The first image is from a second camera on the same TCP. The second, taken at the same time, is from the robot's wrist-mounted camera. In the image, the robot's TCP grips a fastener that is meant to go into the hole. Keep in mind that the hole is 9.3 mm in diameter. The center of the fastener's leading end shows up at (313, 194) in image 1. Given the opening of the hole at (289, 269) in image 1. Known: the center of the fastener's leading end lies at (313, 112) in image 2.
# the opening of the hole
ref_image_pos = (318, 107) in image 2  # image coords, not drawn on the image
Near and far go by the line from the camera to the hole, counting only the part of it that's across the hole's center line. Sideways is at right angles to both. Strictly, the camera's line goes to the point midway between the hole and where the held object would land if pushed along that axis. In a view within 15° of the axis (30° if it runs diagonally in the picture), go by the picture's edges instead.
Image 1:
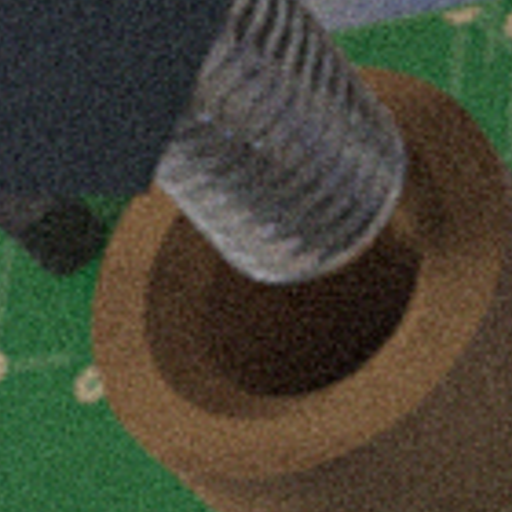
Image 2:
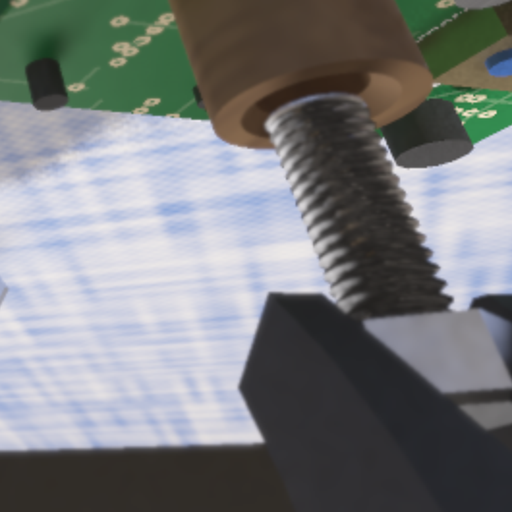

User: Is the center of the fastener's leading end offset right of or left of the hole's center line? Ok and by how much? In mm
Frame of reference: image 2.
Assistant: 1 mm left

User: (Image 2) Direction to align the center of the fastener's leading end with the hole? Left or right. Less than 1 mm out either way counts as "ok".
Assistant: ok

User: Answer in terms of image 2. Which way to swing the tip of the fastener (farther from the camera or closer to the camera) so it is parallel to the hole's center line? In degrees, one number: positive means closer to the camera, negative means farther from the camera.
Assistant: -0.1

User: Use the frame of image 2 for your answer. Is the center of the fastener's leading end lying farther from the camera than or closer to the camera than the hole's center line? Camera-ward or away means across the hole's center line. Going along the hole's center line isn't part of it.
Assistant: Closer

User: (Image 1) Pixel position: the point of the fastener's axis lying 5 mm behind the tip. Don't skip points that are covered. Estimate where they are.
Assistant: (256, 126)

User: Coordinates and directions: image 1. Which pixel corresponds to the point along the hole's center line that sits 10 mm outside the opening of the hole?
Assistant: (170, 135)

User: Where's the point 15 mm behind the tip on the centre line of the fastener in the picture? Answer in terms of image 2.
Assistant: (380, 274)

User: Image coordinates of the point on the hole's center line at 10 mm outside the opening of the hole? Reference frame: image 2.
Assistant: (361, 209)

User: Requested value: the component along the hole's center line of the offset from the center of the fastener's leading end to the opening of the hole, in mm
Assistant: 1

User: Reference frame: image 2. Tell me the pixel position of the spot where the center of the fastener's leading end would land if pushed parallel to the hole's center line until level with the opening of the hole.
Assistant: (308, 98)

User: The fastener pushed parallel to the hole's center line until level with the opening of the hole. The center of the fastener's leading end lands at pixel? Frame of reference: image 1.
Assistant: (328, 212)
